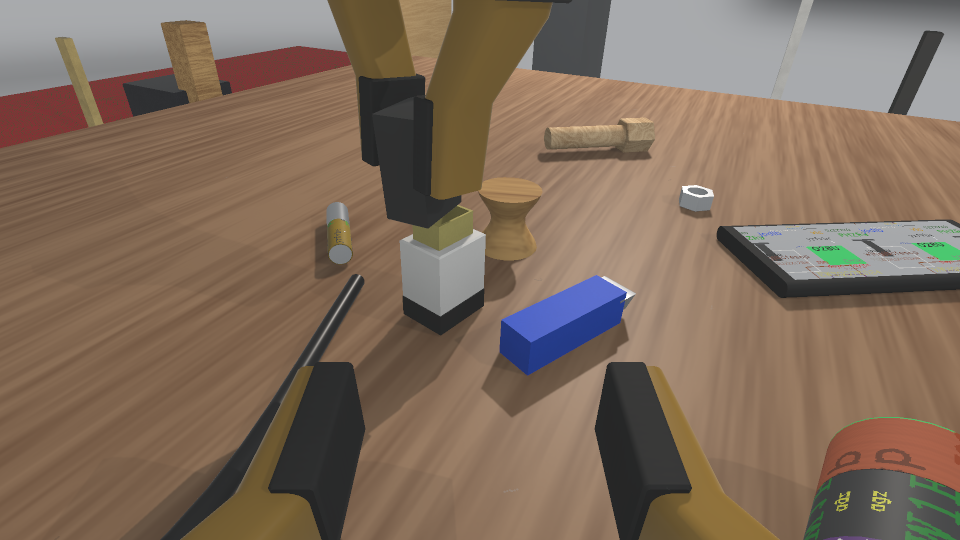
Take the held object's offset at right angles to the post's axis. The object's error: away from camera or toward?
Toward the camera.
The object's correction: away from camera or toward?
Away from the camera.
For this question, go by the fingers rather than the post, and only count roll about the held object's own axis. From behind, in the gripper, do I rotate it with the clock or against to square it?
with
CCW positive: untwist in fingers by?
-20°
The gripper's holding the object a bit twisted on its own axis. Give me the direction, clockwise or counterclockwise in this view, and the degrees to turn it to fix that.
Clockwise, 20°
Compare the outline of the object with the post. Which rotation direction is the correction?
Clockwise
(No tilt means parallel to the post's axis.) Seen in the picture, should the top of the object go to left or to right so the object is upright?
right
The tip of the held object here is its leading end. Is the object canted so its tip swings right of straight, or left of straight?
Right
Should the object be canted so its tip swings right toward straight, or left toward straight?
Left
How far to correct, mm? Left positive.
-5.8 mm
